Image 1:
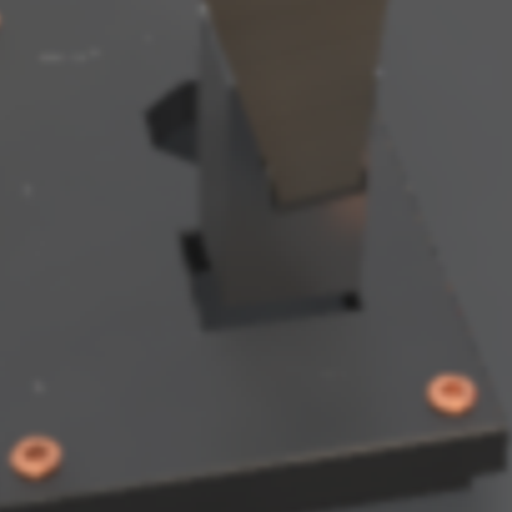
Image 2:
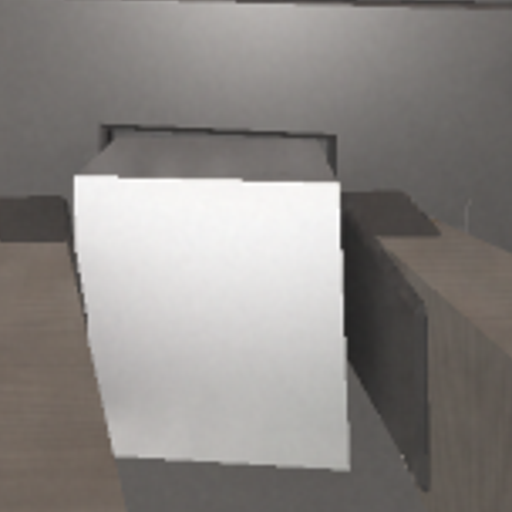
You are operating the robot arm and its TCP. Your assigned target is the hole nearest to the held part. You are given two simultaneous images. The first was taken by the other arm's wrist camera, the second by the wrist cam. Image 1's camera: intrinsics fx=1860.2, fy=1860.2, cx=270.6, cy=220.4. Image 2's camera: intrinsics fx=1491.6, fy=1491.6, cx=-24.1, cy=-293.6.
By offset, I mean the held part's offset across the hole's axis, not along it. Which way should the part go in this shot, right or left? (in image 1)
It should go left.
